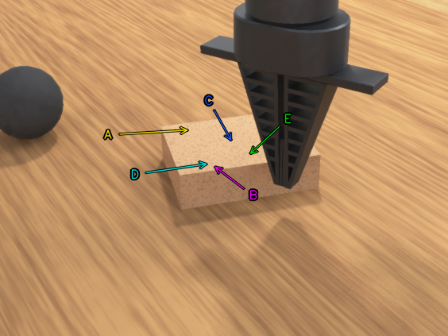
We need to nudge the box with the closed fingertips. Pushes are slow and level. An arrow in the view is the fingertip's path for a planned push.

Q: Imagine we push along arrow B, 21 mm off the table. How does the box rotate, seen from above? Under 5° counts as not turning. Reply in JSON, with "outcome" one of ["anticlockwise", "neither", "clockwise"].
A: {"outcome": "clockwise"}
